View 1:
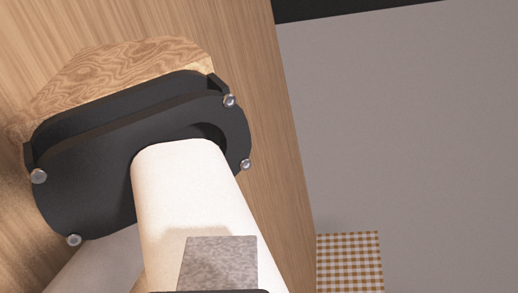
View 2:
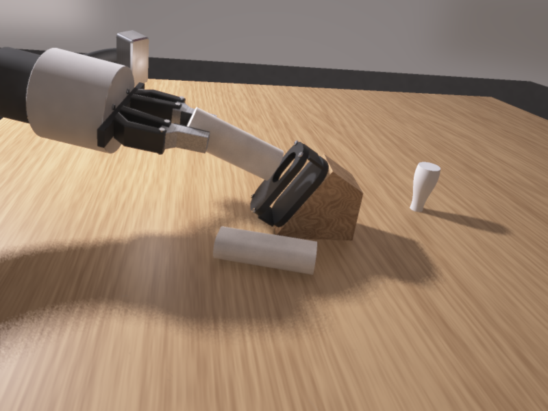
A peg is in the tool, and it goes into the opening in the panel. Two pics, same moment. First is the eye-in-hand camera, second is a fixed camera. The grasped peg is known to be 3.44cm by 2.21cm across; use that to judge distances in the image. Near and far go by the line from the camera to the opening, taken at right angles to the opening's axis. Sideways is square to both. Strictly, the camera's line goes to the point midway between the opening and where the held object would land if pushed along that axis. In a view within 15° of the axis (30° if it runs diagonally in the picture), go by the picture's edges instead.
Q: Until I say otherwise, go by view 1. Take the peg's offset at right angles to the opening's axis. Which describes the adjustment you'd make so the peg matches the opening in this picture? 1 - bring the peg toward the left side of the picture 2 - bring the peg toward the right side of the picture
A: 2
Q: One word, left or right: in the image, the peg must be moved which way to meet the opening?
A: right
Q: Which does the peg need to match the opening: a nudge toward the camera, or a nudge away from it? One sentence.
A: It needs a nudge away from the camera.
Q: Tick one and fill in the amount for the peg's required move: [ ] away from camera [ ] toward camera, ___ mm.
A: Away from camera, 2 mm
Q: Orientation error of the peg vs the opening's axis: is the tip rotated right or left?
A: Right
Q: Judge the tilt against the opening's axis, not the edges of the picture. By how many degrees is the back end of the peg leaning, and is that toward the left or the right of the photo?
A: 8°, toward the left.
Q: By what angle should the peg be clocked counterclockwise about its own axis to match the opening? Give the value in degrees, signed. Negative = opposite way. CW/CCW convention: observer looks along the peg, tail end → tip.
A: 12
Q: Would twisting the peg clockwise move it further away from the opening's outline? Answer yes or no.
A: Yes
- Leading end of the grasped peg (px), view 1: (178, 167)
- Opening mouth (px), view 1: (183, 156)
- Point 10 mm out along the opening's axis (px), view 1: (192, 168)
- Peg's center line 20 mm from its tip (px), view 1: (188, 198)
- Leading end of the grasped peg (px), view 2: (274, 165)
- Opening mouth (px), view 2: (283, 167)
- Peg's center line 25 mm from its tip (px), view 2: (251, 154)
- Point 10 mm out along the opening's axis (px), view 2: (275, 161)
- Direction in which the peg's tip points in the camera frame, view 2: [0.87, 0.40, 0.30]
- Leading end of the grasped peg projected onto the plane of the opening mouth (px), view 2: (280, 169)
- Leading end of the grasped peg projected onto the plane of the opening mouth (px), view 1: (172, 157)
